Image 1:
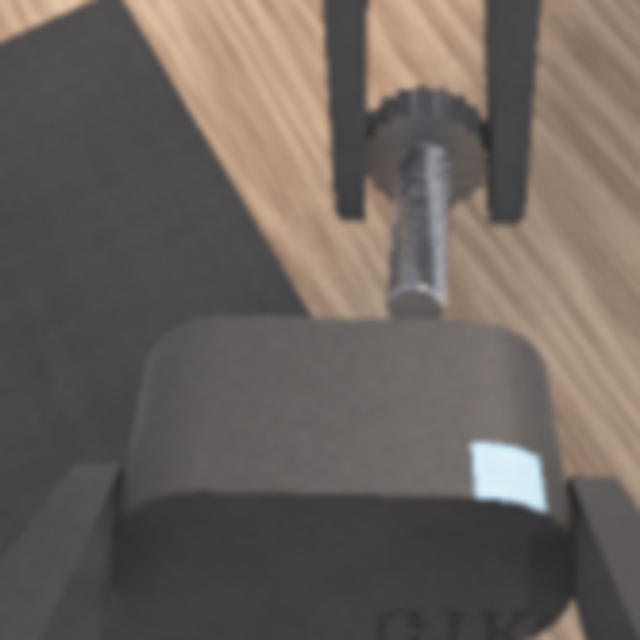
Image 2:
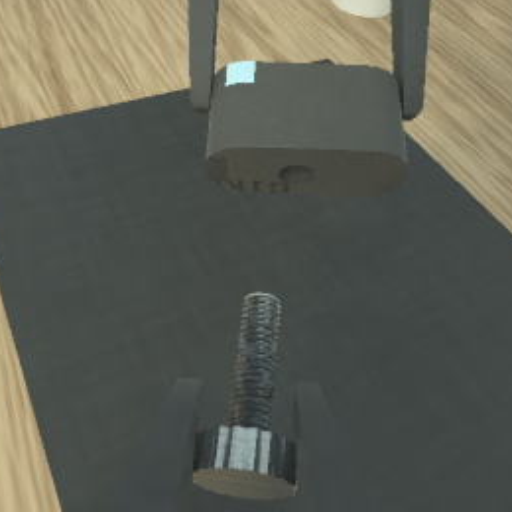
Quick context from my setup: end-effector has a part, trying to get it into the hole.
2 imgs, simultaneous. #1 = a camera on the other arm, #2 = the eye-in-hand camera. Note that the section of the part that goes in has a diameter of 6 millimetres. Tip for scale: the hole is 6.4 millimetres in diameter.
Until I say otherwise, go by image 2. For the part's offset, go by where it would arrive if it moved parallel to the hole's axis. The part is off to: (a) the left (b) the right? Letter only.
a
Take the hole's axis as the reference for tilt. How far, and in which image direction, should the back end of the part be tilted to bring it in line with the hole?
4° to the right
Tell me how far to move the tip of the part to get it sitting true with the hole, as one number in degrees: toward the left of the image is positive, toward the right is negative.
4°
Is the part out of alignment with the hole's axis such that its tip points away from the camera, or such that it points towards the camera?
away
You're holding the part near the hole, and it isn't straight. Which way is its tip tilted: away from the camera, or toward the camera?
away
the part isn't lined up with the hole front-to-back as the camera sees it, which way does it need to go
forward, toward the camera
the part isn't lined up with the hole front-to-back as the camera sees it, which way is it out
back, away from the camera
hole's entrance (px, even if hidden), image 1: (363, 398)
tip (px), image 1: (415, 308)
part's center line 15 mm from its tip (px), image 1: (422, 198)
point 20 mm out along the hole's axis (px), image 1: (363, 237)
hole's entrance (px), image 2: (297, 174)
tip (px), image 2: (262, 300)
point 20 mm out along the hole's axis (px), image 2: (298, 295)
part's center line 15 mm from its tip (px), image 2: (251, 402)
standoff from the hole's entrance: 18.5 mm
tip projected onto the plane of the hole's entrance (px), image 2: (265, 194)
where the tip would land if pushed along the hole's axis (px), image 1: (422, 464)
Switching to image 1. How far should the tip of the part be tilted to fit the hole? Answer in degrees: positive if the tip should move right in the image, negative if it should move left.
+5°
